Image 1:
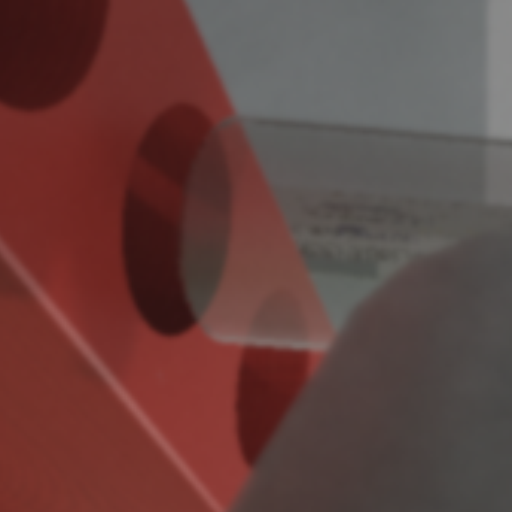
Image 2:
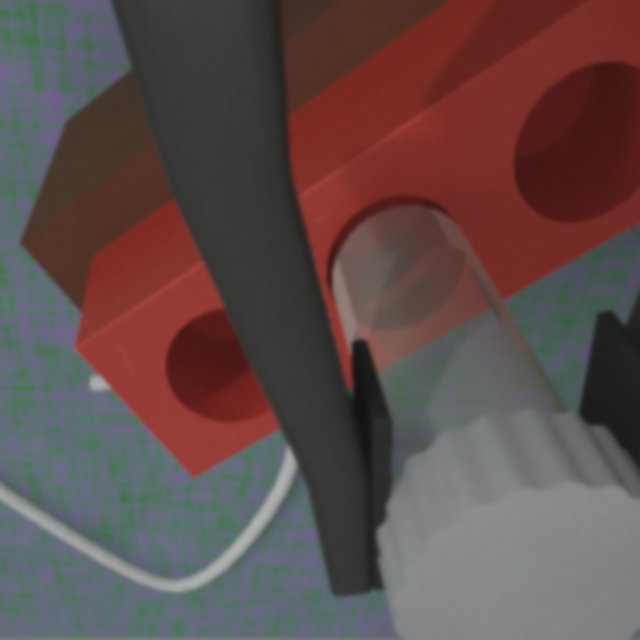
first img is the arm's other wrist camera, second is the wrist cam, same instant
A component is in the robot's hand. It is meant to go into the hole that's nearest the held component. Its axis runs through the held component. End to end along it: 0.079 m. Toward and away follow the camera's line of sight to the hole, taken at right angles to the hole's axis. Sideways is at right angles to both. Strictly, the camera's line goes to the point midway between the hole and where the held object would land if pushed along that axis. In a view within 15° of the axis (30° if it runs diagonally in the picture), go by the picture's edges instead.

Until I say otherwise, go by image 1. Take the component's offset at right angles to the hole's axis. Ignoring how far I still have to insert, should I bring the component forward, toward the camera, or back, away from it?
I should bring it back.
